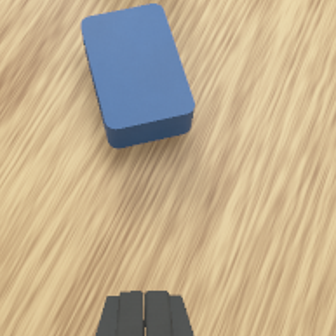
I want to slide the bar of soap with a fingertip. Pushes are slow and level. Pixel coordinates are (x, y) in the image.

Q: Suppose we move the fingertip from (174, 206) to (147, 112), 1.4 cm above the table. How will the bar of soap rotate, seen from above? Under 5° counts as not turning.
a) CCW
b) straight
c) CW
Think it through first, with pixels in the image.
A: In the image, it goes mostly up.
The center of mass is at (136, 74).
The push's line passes through the center of mass.
Pushing up, through the center of mass, slides it with almost no turn.
Answer: b
